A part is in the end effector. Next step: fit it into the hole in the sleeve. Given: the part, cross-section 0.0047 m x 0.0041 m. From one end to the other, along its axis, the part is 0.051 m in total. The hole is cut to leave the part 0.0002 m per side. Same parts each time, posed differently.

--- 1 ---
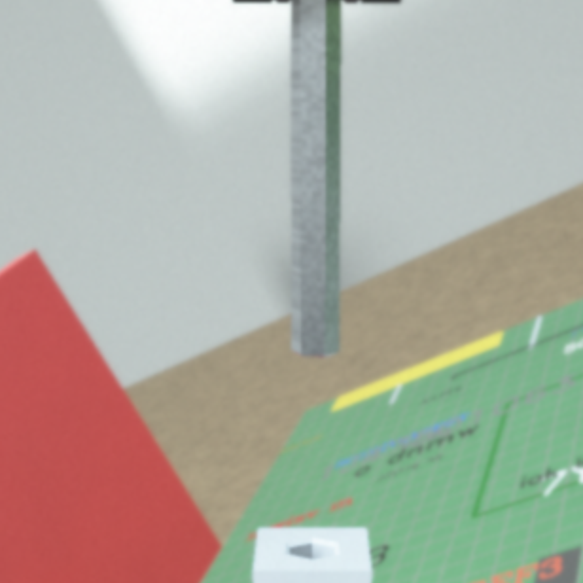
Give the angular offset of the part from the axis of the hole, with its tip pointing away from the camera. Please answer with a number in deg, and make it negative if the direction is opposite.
0

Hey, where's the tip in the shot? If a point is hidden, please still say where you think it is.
(315, 353)

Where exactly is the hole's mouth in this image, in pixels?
(312, 548)

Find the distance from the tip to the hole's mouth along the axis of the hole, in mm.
18.0 mm

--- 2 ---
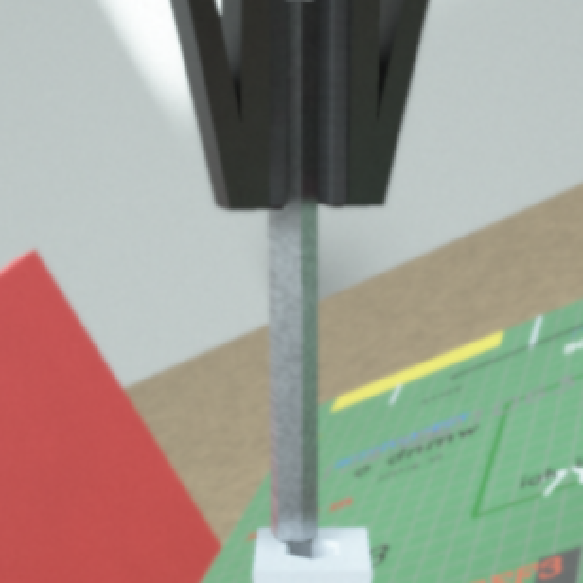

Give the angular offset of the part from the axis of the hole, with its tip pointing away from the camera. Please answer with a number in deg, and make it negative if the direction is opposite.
0

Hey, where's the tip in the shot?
(294, 537)

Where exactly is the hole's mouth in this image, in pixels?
(312, 548)

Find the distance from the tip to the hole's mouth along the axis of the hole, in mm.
0.2 mm

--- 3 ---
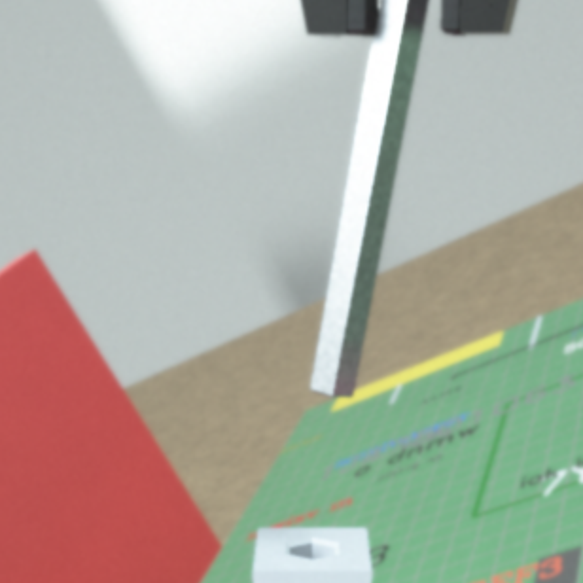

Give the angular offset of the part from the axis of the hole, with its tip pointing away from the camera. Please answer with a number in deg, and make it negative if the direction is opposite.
0

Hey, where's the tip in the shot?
(331, 392)

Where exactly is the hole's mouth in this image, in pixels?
(312, 548)

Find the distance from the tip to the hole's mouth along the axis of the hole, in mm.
15.3 mm

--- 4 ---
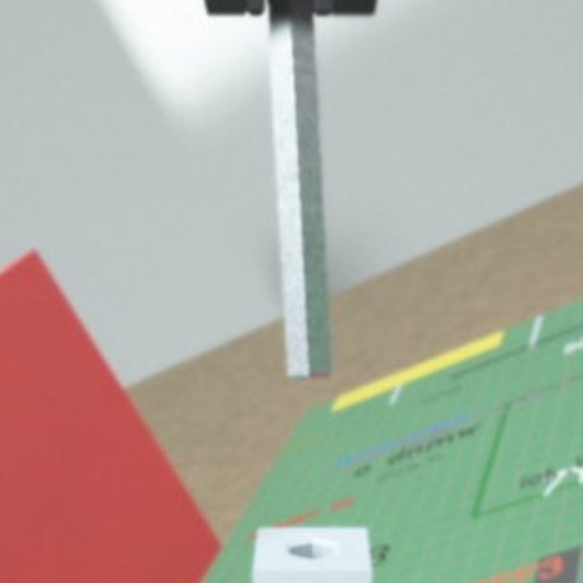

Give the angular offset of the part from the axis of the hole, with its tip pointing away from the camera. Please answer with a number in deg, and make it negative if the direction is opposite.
-7

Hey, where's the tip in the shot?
(310, 375)

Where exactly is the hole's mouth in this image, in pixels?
(312, 548)

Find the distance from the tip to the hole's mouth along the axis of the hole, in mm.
16.7 mm

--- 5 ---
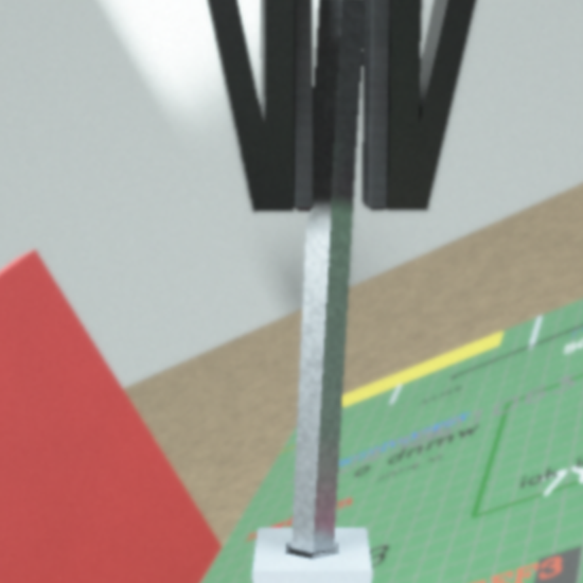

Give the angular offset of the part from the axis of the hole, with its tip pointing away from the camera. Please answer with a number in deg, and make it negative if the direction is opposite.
0

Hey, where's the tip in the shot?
(312, 546)

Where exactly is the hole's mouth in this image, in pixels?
(312, 548)

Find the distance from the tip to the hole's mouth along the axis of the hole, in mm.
0.2 mm

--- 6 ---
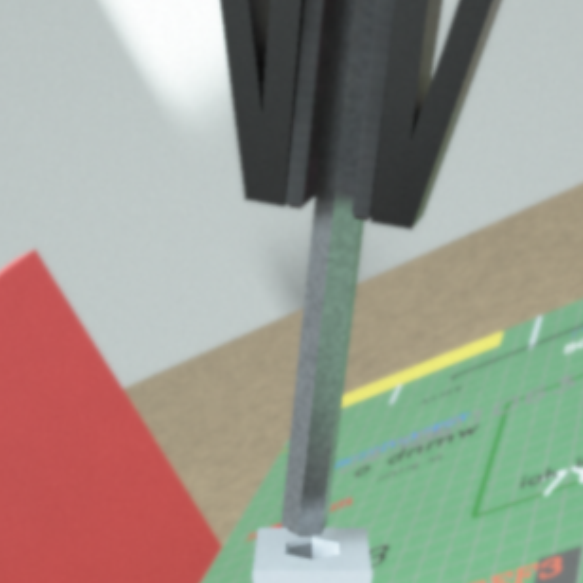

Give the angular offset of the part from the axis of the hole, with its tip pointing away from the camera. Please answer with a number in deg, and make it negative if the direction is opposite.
10

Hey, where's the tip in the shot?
(304, 527)

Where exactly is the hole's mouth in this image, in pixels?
(312, 548)

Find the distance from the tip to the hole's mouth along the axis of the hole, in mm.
1.7 mm
